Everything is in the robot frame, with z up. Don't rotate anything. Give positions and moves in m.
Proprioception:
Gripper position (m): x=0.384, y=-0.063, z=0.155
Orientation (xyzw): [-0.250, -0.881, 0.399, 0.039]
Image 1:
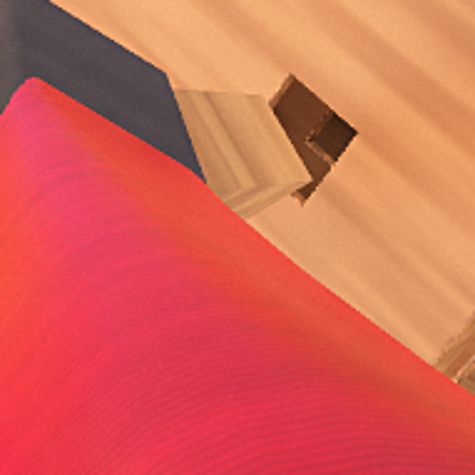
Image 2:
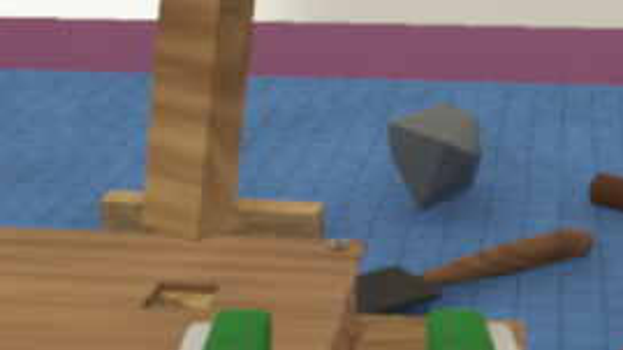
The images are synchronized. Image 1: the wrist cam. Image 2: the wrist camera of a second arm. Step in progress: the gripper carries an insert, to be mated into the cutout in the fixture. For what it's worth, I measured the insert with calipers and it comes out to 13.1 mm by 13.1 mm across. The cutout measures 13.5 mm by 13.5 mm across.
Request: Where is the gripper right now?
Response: x=0.384, y=-0.063, z=0.155
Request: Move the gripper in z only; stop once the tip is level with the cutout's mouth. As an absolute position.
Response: x=0.384, y=-0.063, z=0.140
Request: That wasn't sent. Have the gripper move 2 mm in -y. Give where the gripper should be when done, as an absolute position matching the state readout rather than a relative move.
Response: x=0.384, y=-0.065, z=0.155
